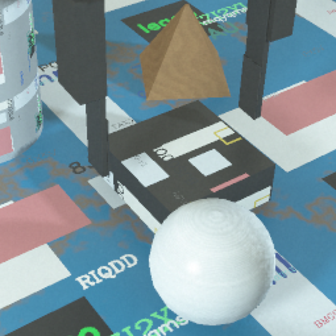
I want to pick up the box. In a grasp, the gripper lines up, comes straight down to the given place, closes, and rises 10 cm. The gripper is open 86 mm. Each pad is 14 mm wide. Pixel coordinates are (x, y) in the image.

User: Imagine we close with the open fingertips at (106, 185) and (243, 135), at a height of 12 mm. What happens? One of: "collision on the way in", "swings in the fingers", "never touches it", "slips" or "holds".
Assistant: holds
